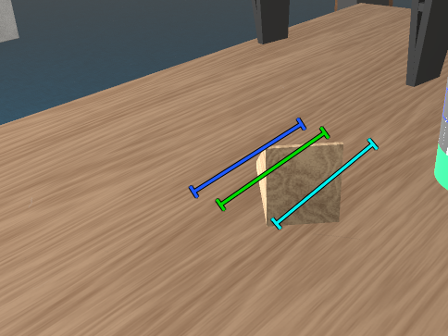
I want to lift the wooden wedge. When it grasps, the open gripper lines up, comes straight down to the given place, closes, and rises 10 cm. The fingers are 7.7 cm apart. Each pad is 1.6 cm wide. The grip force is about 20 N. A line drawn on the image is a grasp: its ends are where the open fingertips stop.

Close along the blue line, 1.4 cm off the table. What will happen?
It slips out of the fingers as they lift.
